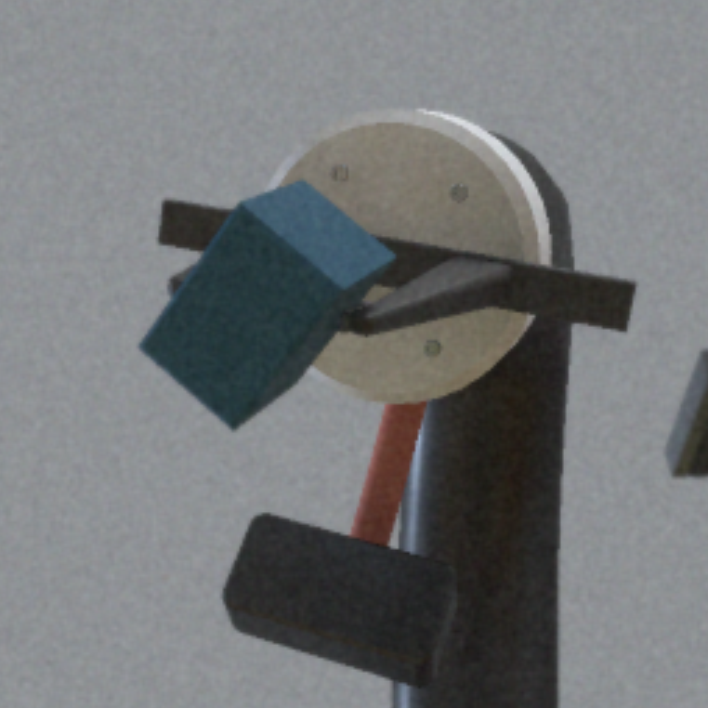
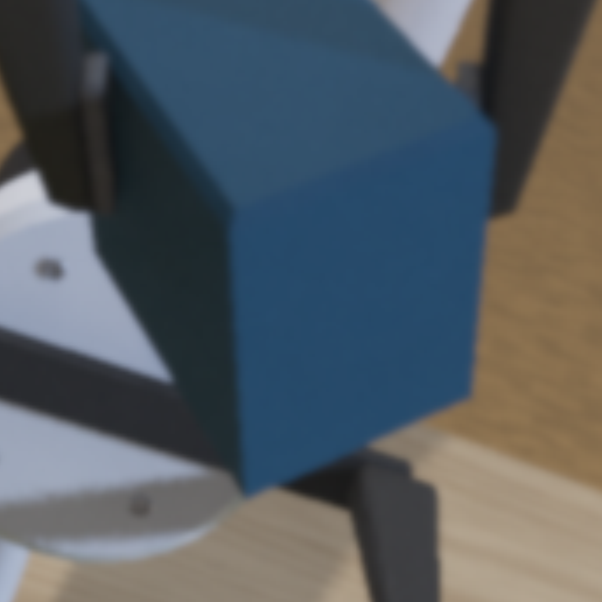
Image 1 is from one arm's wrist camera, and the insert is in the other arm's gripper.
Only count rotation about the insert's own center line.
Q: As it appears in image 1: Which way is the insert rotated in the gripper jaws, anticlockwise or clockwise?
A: clockwise
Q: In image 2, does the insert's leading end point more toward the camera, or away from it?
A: away
